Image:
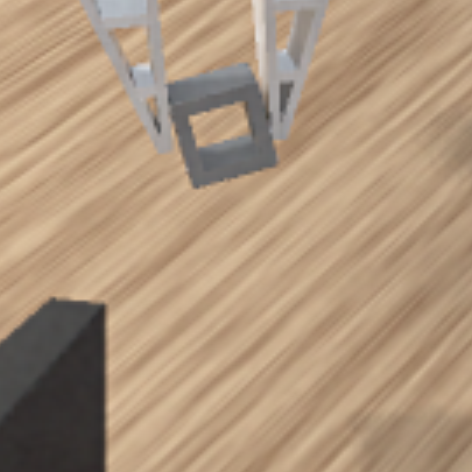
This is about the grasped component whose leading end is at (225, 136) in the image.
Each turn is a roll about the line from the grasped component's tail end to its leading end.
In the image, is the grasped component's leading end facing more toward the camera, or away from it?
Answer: toward
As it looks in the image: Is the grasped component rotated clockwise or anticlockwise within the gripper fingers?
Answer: anticlockwise
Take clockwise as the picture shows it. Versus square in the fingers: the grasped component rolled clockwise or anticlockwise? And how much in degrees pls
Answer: anticlockwise, 9.2°
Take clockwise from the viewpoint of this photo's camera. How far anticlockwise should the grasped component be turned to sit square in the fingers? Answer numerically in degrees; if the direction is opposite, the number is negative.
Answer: -9.2
